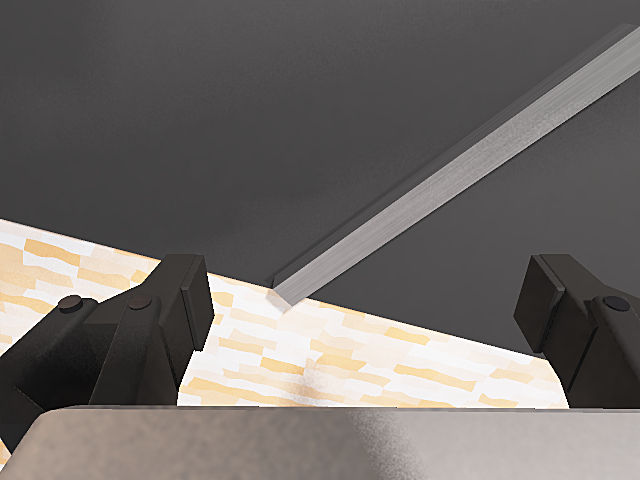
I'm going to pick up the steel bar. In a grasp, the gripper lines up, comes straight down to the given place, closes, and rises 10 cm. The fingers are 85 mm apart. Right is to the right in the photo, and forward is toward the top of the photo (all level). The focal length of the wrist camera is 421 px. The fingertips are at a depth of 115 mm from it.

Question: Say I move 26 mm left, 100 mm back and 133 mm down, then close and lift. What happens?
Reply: It swings in the fingers, since they grip too far from its center of mass.

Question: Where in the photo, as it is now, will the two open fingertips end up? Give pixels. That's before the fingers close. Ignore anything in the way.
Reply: [239, 282] and [366, 282]
